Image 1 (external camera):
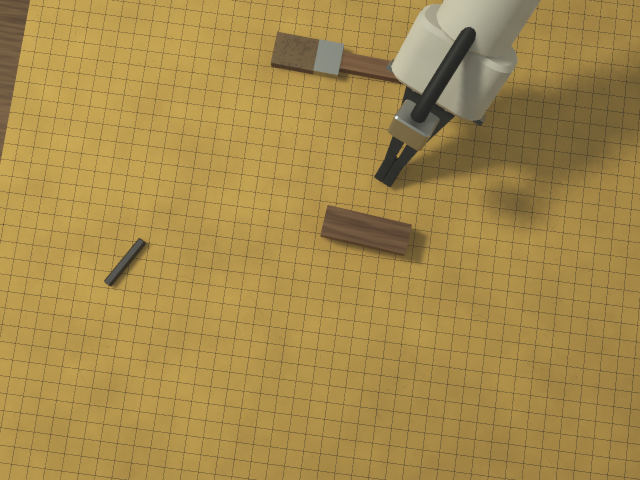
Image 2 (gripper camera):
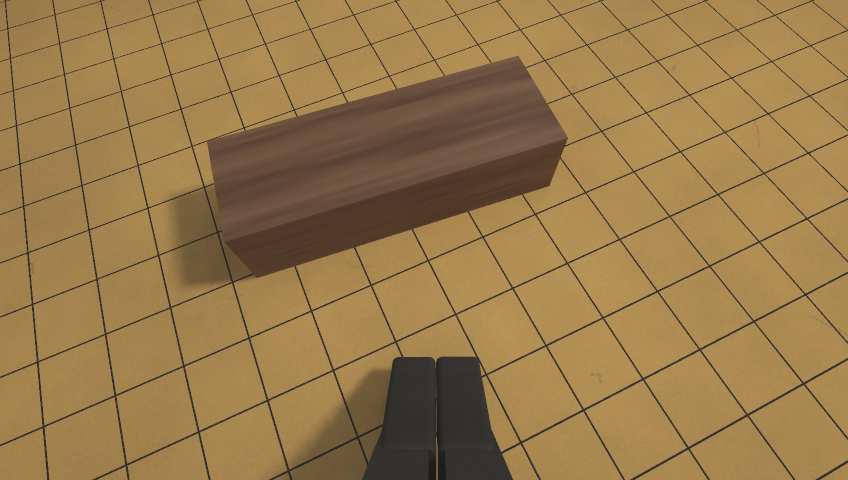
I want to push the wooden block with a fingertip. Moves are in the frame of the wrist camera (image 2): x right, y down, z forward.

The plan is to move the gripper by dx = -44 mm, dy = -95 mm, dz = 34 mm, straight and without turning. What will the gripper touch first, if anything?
The wooden block

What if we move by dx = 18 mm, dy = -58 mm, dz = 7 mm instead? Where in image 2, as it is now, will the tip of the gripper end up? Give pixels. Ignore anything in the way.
(508, 135)

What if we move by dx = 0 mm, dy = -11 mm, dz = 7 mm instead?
(435, 323)
